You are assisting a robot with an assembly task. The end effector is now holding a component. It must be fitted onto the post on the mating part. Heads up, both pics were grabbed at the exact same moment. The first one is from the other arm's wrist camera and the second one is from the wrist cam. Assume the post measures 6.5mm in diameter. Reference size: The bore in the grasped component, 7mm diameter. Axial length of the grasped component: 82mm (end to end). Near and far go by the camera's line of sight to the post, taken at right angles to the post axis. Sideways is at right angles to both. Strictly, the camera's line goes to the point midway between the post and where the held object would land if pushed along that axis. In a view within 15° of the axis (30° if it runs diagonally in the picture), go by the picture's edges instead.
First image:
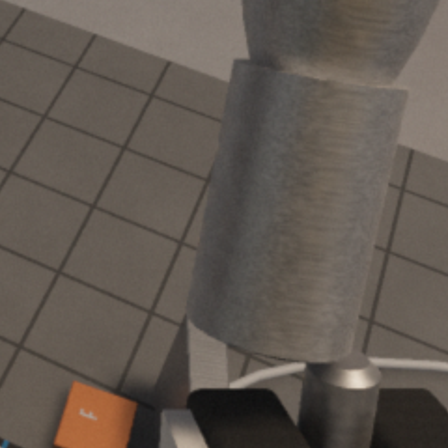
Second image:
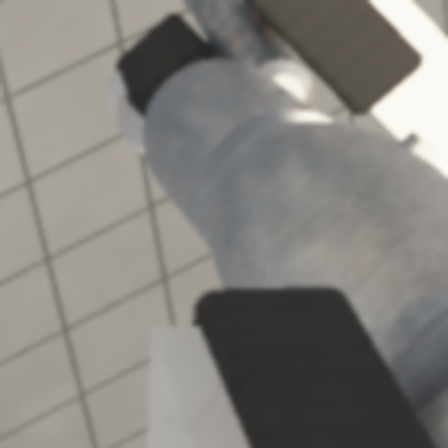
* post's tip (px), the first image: [344, 357]
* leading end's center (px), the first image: [265, 331]
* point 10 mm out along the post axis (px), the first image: [359, 257]
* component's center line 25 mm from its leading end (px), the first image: [321, 62]
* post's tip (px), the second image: [281, 95]
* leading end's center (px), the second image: [219, 135]
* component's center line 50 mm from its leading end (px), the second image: [395, 301]
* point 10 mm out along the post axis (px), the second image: [311, 140]
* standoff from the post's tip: 1.6 mm
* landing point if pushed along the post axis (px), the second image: [215, 128]
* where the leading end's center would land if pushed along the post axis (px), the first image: [263, 346]
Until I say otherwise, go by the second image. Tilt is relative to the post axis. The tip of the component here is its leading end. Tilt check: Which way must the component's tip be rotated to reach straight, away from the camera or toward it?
The tip must be rotated 10° toward the camera.
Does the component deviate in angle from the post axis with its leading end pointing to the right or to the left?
left
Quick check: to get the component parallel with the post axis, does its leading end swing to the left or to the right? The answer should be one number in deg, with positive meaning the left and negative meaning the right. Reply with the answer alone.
-6
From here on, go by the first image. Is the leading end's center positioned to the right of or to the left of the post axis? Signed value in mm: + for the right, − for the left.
-7.0
